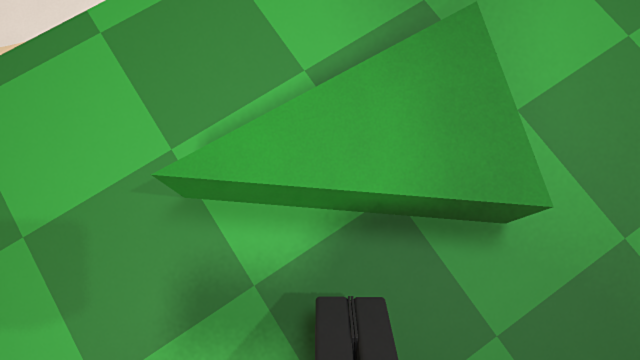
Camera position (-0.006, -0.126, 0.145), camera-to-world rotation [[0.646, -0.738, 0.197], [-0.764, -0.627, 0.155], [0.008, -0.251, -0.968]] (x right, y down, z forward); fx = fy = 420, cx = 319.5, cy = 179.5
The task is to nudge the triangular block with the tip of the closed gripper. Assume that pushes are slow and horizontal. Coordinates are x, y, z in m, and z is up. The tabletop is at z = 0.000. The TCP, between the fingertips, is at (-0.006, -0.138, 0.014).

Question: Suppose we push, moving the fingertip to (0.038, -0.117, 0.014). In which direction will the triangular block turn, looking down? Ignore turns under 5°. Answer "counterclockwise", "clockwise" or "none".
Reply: none

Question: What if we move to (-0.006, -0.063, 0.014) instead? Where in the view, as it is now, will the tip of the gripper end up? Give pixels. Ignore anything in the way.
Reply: (169, 158)

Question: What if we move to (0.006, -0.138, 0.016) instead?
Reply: (374, 285)
